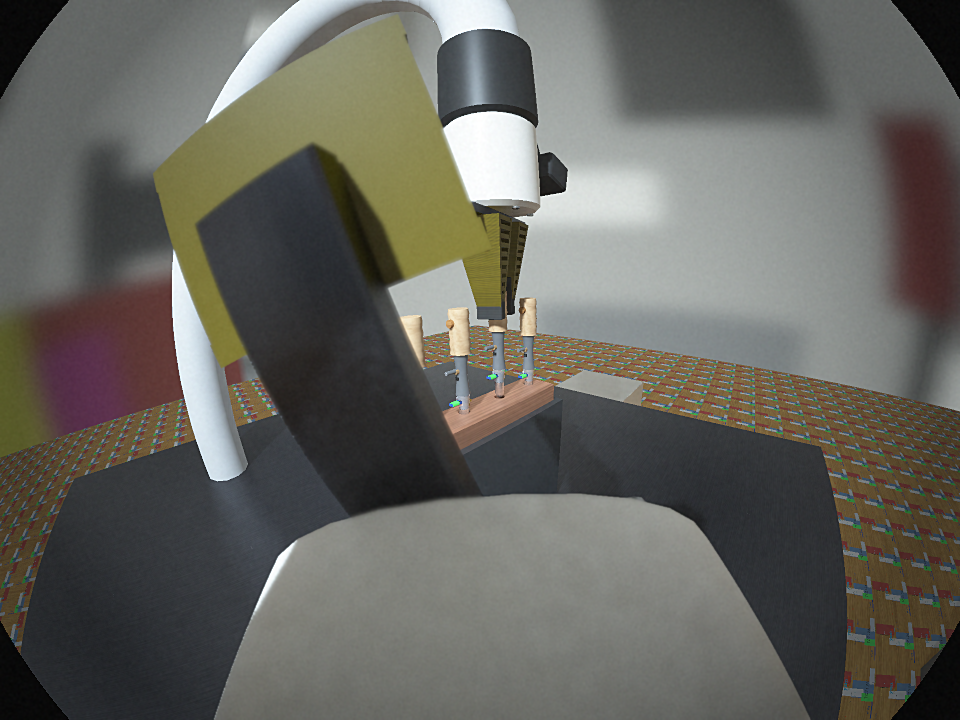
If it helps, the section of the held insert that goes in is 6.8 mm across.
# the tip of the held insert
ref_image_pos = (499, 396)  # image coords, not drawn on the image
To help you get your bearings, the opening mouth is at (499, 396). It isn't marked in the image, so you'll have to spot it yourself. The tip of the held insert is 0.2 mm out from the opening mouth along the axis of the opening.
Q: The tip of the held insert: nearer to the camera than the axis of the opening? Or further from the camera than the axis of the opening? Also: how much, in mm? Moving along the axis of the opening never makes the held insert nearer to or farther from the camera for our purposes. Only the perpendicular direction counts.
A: 0 mm
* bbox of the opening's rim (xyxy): [494, 394, 504, 398]
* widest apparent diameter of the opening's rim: 10 px
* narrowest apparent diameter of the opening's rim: 4 px
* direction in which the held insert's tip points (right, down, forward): [0.04, 0.96, 0.27]
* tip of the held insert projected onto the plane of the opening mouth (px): (499, 396)
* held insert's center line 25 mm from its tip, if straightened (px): (498, 363)
